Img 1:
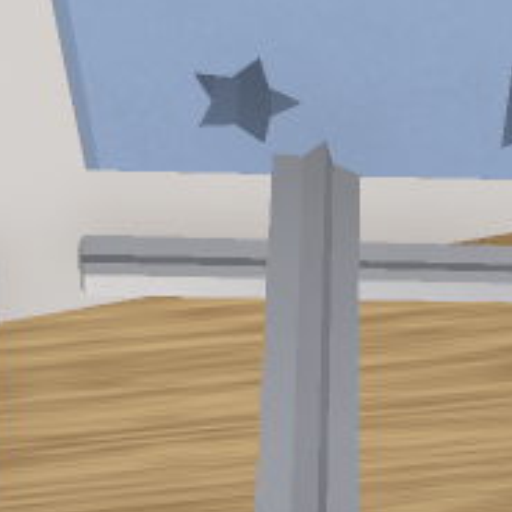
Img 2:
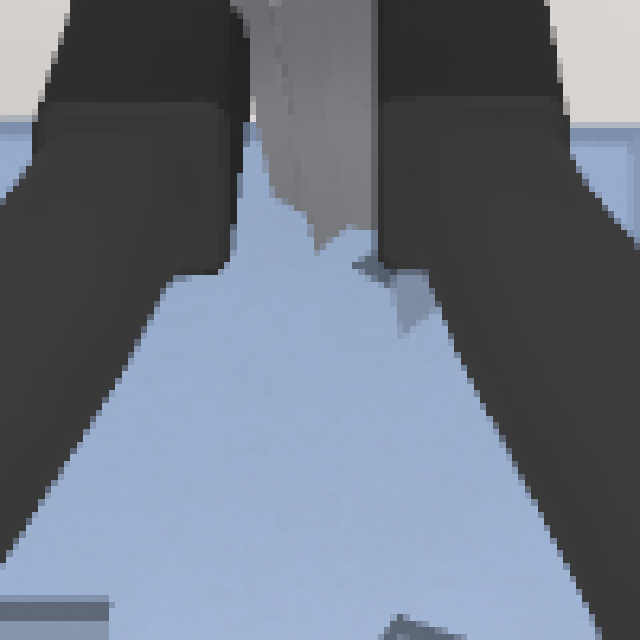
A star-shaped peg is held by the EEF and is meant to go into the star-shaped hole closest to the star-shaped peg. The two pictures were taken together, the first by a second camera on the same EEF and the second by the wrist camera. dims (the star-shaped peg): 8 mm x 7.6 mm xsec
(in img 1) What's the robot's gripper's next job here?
Move the star-shaped peg 6.5 mm to the left and 3.2 mm nearer to the camera. Then guide it straight in.
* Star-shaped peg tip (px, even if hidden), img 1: (312, 170)
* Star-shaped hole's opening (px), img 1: (243, 101)
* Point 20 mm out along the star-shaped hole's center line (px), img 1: (231, 270)
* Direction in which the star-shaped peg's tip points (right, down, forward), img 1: [-0.01, -0.83, 0.55]
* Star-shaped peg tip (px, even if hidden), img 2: (335, 197)
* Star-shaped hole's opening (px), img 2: (426, 266)
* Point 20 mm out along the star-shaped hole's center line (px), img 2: (428, 201)
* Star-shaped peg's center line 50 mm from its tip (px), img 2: (311, 12)
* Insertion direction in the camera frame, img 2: [-0.01, 0.37, 0.93]
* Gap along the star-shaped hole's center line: 4.6 mm
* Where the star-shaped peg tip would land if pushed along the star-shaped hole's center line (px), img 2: (336, 212)
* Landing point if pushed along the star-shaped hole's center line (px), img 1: (313, 134)

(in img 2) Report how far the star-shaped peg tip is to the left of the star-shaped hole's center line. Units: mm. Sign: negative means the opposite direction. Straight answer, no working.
6.2
